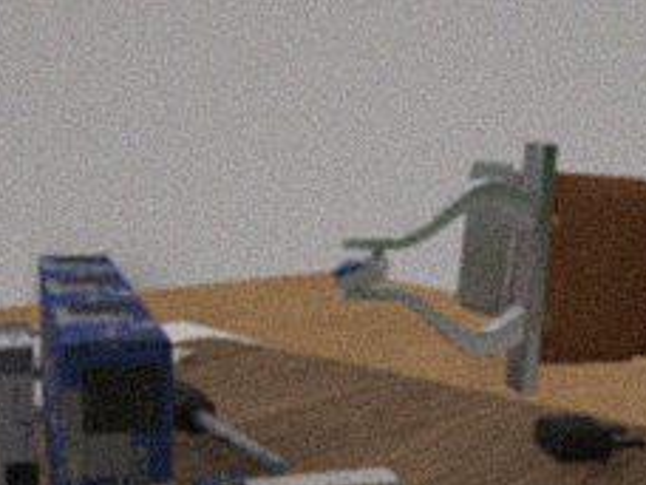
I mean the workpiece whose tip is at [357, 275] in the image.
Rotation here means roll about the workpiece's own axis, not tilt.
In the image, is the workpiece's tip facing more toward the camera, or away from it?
toward

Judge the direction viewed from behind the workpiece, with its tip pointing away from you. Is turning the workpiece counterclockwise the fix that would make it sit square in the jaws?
yes

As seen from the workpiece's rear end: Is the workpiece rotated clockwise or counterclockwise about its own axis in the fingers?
clockwise
